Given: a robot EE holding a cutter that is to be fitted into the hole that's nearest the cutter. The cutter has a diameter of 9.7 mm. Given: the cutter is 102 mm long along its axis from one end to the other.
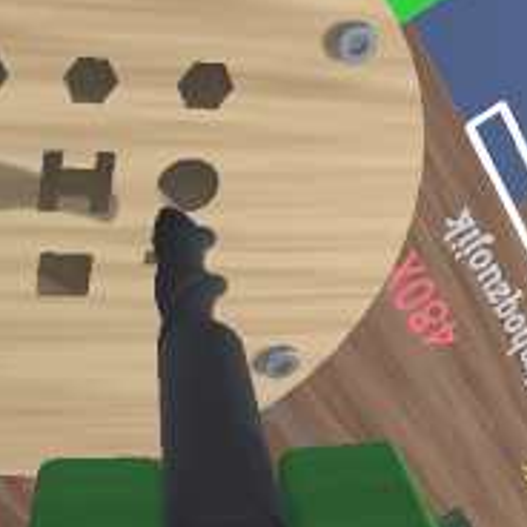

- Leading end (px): (183, 229)
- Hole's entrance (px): (187, 185)
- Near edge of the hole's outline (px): (178, 160)
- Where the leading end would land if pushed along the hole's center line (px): (171, 199)
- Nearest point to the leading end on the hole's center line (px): (199, 215)
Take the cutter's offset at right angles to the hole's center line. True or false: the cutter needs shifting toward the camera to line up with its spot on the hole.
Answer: True
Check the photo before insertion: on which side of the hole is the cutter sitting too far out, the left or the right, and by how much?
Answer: The left, 3.2 mm
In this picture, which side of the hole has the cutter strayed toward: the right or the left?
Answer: It has strayed toward the left.
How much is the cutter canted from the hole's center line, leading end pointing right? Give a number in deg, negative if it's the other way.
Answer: 3
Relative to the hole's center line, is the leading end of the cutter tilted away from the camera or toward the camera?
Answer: Away
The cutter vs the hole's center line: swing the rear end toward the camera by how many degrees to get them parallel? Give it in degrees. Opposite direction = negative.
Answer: -21
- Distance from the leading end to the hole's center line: 3.5 mm
